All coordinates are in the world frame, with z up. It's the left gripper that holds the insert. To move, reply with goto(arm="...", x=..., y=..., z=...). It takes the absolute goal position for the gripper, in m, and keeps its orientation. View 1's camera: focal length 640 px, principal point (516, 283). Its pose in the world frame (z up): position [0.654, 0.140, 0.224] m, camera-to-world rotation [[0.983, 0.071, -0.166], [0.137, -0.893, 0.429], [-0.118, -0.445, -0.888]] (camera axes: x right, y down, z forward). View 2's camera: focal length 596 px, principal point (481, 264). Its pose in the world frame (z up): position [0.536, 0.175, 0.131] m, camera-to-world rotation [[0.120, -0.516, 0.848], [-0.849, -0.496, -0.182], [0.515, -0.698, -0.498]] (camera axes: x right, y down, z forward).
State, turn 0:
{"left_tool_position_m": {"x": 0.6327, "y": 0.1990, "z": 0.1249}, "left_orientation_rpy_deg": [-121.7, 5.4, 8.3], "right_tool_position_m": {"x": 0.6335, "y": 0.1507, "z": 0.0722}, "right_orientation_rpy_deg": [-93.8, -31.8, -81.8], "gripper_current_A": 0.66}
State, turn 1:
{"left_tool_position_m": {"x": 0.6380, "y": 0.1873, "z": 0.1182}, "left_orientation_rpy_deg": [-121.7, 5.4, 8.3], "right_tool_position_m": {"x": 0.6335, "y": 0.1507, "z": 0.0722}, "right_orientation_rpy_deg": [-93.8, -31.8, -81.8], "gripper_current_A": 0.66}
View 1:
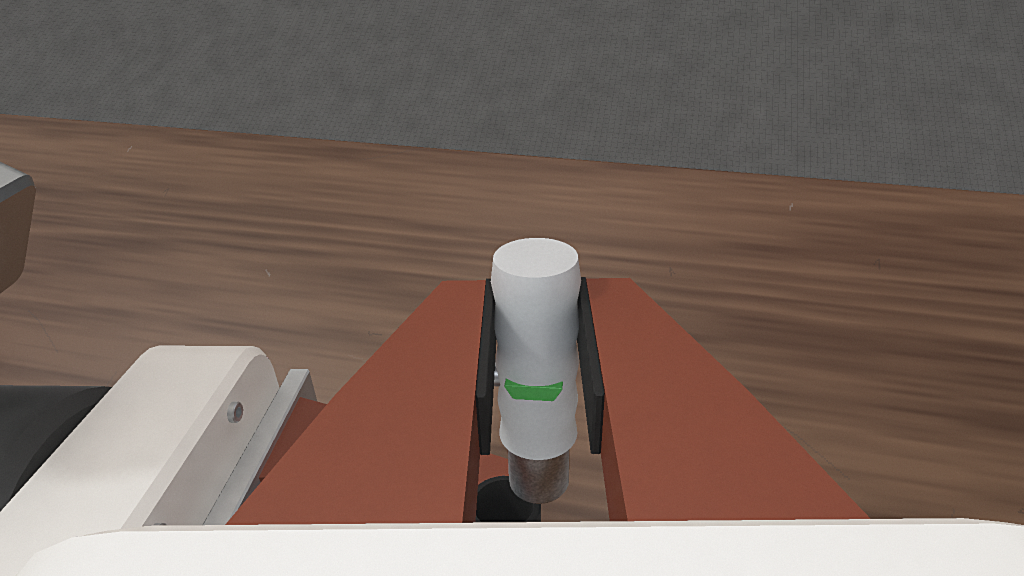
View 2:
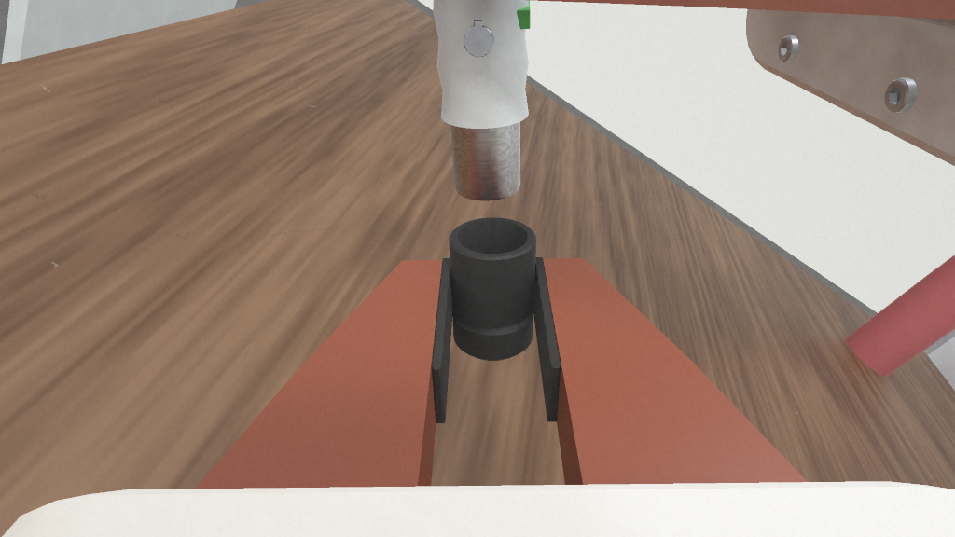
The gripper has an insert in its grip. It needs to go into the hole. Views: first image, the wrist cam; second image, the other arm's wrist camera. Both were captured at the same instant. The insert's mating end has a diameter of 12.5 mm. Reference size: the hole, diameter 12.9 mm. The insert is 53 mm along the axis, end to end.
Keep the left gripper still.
goto(arm="left", x=0.6380, y=0.1873, z=0.1182)

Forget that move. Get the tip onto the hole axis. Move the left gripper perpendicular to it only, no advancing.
goto(arm="left", x=0.6306, y=0.1859, z=0.1191)
